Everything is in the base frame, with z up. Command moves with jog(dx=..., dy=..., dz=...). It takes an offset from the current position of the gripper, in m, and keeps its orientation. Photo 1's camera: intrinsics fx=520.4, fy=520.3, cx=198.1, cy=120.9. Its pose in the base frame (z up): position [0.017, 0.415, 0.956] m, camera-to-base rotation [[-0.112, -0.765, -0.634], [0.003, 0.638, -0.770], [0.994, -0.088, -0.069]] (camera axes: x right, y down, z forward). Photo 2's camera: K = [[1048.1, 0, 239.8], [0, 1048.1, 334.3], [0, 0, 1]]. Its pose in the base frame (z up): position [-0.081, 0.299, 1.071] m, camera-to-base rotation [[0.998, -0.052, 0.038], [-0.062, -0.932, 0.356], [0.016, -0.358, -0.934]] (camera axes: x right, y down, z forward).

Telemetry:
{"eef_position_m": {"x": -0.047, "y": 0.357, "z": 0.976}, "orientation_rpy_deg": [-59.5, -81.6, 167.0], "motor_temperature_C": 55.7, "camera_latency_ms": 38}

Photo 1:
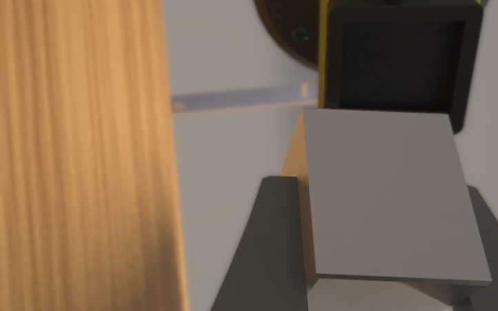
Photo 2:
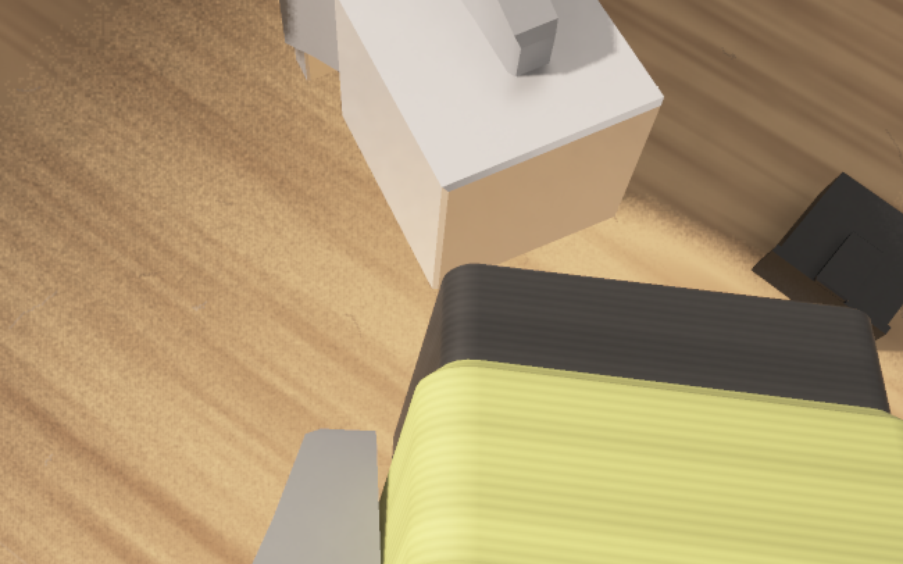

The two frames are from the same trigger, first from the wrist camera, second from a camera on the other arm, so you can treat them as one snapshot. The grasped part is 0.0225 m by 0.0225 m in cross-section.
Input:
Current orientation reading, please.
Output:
[-59.5, -81.6, 167.0]
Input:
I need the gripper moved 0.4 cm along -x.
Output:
jog(dx=-0.004, dy=0.000, dz=0.000)
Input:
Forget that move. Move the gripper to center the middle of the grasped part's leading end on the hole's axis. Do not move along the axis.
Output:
jog(dx=0.002, dy=0.002, dz=0.010)
